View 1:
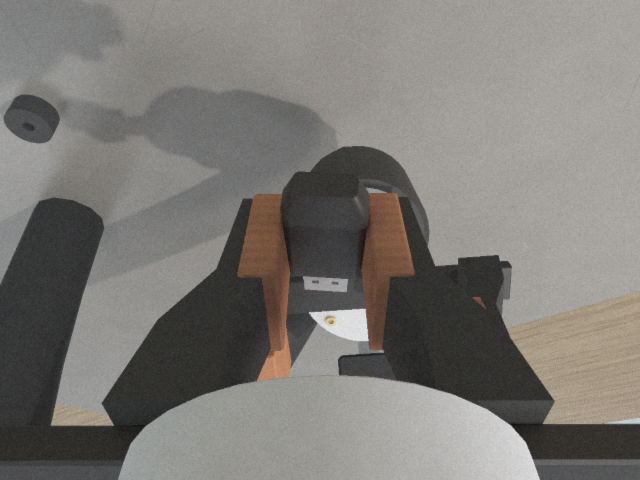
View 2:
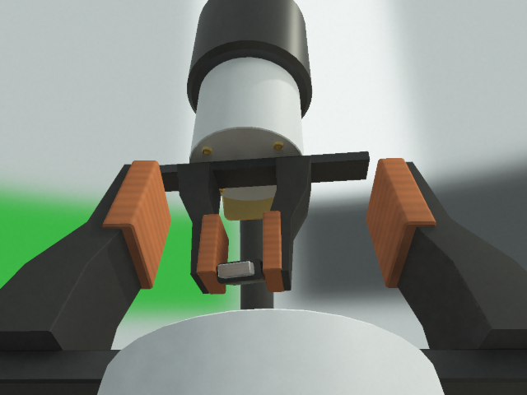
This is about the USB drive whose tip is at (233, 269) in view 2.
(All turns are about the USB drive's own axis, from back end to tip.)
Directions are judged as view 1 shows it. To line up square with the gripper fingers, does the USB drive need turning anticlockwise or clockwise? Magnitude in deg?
anticlockwise, 5 degrees
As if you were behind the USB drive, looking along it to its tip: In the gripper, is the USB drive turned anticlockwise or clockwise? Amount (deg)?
clockwise, 5 degrees
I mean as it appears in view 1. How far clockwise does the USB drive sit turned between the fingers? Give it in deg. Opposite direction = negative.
5
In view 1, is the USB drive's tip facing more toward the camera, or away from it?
away
